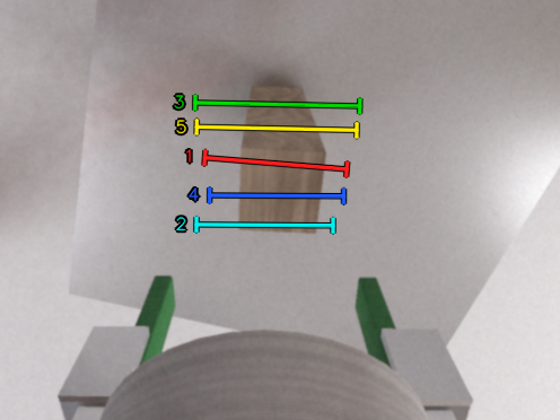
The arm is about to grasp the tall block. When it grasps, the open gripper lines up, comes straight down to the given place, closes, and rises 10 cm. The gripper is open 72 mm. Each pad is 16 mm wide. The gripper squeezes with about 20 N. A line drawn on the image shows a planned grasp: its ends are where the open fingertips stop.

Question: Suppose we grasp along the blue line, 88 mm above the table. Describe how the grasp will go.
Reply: It's held firmly, and lifts cleanly.
